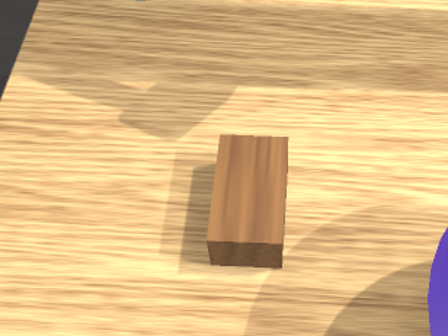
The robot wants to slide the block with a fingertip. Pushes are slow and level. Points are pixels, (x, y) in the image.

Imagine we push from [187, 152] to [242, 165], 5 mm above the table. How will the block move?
It slides, and turns clockwise by about 20° (seen from above).
